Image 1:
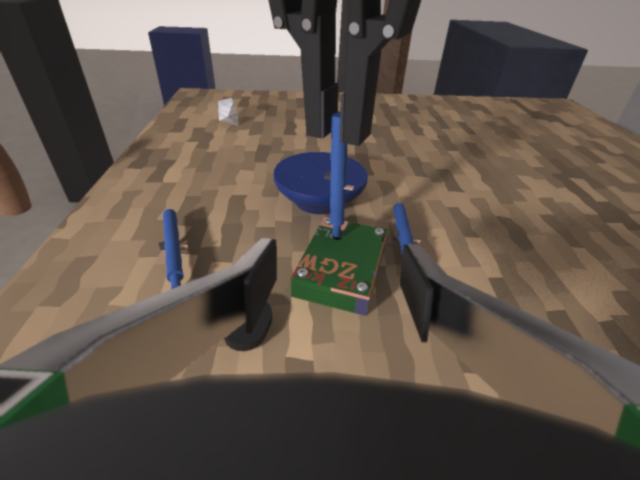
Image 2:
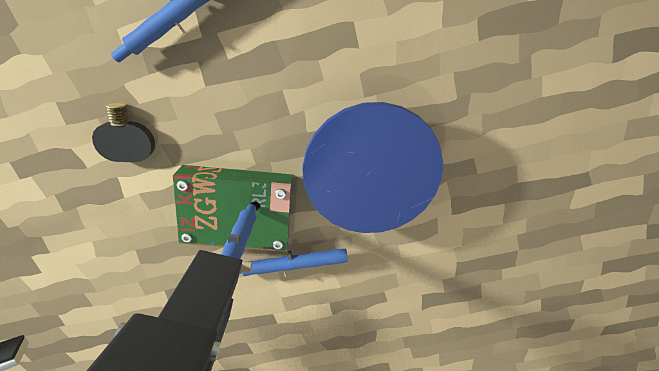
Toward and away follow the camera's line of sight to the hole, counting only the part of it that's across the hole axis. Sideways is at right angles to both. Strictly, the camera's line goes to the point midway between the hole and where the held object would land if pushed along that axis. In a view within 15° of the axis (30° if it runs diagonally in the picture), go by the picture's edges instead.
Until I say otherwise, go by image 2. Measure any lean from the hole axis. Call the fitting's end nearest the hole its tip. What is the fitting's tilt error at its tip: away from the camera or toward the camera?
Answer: The tip is off by 2° away from the camera.
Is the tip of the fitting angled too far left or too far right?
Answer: Too far right
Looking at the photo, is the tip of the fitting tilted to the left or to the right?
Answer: To the right.
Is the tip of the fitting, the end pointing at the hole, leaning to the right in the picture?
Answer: Yes
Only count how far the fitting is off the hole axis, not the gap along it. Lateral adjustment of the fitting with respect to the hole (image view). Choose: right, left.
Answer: Right
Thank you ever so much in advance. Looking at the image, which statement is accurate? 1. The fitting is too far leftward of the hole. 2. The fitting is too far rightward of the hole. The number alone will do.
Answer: 1
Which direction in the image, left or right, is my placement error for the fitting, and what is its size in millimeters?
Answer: Left, 1.6 mm
